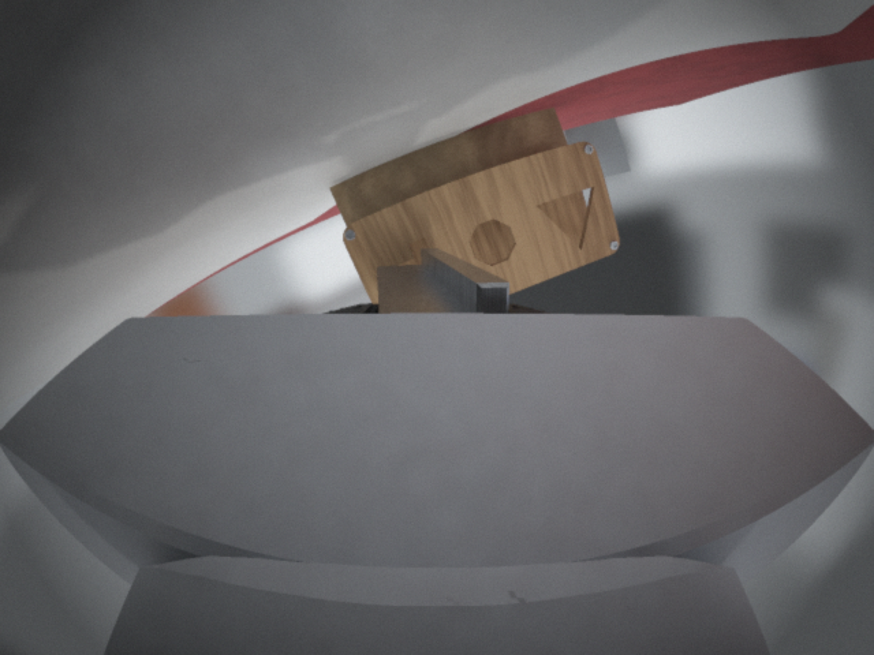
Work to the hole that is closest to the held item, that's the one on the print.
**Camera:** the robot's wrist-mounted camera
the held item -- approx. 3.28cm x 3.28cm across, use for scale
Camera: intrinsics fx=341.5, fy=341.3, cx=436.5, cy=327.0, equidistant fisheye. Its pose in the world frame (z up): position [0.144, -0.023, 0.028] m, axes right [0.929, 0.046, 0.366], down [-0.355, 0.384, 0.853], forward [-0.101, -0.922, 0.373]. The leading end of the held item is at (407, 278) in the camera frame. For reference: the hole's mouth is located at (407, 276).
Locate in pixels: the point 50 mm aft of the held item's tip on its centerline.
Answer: (418, 298)
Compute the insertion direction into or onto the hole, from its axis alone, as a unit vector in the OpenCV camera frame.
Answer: [-0.08, -0.37, 0.92]
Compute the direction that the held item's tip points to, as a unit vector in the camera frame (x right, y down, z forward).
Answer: [-0.18, -0.30, 0.94]
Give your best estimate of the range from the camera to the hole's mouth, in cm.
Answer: 19.3 cm
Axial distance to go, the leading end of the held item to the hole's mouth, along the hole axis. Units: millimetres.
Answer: Can't tell exactly when looking along the axis: roughly 0 to 18 mm. A side view would settle it.
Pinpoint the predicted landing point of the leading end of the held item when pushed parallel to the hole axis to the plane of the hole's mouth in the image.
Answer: (407, 276)
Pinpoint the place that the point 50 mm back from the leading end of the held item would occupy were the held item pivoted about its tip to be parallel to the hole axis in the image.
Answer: (406, 307)
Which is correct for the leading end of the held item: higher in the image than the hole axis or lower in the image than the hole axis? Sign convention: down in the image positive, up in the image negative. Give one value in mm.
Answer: 0
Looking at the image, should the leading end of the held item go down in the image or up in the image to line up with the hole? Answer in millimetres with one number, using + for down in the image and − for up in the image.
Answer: 0
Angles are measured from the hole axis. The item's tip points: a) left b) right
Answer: a
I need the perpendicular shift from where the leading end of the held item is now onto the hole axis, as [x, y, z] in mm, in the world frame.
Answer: [0.4, 0.0, 0.0]
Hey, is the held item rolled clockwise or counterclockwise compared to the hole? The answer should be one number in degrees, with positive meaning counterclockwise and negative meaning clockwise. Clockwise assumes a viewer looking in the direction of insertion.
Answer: -21.3
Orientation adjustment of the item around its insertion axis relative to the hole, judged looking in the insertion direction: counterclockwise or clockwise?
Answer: counterclockwise
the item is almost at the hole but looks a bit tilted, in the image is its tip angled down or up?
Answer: its tip is angled down.
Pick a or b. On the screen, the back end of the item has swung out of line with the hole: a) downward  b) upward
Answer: b
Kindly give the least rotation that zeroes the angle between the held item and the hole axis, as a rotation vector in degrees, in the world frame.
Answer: [1, 0, 7]
